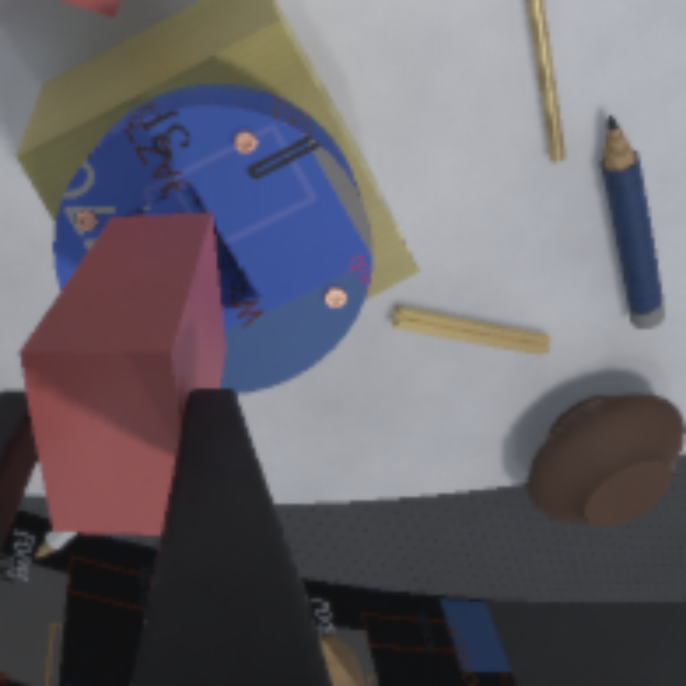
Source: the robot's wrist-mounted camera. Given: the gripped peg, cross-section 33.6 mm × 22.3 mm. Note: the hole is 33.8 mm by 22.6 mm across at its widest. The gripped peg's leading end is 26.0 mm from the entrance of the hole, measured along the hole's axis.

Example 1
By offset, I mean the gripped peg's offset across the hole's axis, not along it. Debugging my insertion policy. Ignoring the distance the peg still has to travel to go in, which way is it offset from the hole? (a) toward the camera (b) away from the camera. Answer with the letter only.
a

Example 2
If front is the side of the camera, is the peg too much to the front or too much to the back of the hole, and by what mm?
Too much to the front, 4.2 mm.

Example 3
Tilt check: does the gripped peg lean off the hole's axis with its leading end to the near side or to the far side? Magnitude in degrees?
Far side, 1.7°

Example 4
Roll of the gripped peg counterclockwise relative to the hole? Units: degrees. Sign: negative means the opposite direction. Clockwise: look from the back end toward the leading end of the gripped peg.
-23.6

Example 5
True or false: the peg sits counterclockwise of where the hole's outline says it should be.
False.

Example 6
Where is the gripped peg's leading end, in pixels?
x=169, y=284

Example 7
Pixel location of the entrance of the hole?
x=184, y=261

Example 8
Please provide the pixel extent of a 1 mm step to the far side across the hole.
3.6

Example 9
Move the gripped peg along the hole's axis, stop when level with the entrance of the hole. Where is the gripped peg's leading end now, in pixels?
x=179, y=244

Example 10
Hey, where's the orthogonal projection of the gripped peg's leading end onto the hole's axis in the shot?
x=174, y=302
